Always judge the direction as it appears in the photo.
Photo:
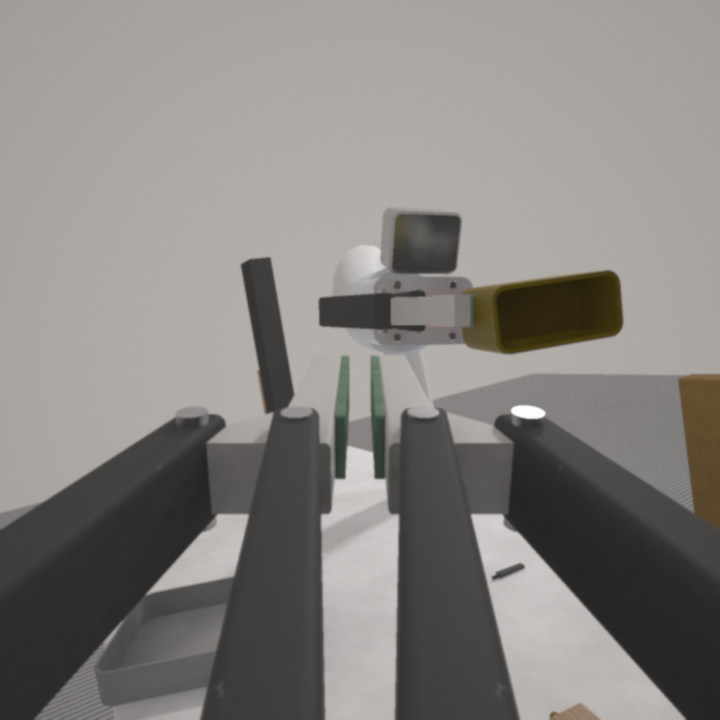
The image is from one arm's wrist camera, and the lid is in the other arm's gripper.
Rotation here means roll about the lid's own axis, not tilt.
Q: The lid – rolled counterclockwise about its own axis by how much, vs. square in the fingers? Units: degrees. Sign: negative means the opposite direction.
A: +8
